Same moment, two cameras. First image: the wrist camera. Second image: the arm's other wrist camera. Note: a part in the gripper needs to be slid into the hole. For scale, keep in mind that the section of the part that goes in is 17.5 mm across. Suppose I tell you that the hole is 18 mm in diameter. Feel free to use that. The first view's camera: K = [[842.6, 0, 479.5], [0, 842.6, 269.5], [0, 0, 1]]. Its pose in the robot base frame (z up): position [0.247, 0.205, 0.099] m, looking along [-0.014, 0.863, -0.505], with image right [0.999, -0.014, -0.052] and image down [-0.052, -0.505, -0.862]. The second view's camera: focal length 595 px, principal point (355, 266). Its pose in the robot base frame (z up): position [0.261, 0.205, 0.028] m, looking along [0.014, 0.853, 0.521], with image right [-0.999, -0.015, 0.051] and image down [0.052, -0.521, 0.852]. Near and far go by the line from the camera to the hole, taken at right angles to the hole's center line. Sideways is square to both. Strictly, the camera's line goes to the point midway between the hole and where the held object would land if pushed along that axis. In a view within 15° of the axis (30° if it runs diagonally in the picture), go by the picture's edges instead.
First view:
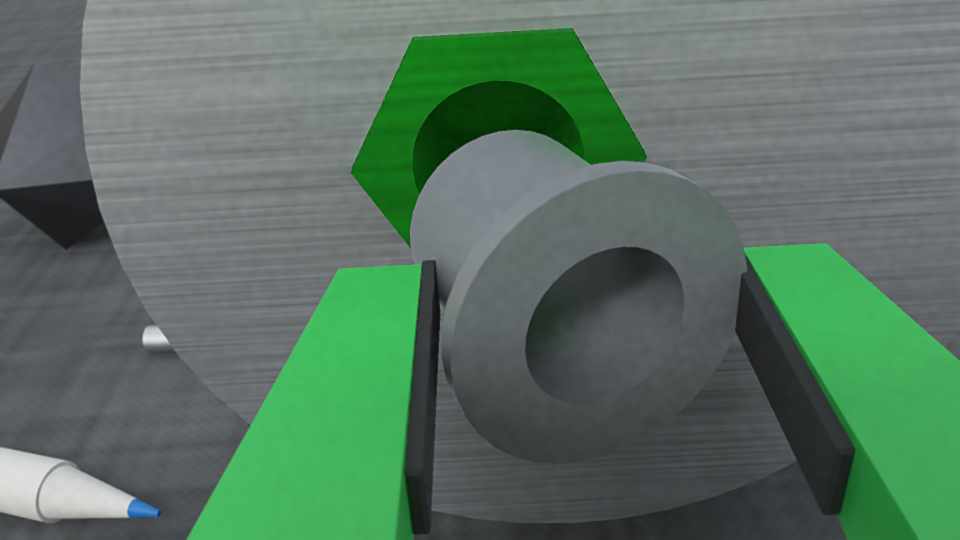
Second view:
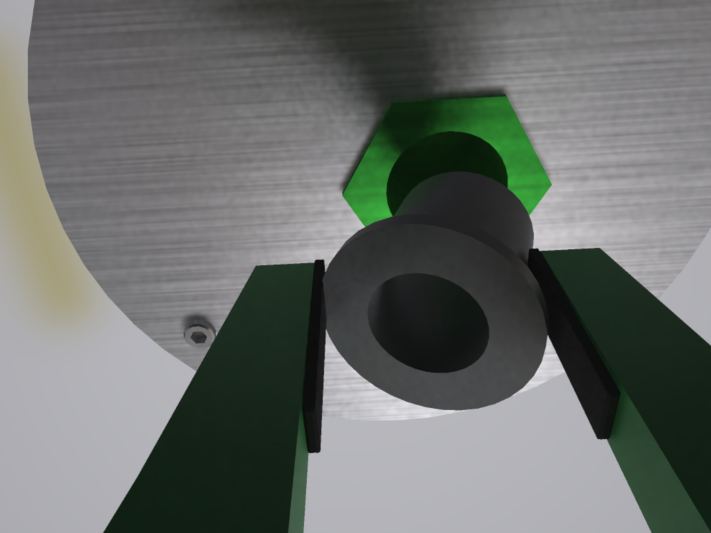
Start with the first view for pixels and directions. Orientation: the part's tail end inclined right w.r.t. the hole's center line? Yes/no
yes
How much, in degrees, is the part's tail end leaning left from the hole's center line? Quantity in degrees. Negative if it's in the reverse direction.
-21
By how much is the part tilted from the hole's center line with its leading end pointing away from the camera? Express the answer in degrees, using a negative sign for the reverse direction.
1
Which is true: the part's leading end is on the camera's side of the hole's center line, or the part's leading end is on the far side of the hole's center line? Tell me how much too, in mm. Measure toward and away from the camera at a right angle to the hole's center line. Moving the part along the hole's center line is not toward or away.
0 mm
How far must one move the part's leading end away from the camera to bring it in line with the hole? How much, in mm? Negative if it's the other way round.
0
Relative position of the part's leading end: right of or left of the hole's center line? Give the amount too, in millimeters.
0 mm
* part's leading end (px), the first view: (503, 224)
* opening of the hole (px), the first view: (498, 164)
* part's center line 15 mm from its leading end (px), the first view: (580, 301)
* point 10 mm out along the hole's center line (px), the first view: (502, 207)
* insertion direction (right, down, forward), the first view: [-0.01, -0.50, 0.86]
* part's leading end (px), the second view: (462, 235)
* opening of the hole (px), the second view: (446, 190)
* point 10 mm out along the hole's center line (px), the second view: (457, 221)
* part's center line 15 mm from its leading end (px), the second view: (435, 302)
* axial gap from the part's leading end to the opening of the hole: 14 mm
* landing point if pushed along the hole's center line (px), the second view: (447, 190)
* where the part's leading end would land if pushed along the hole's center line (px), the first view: (498, 163)
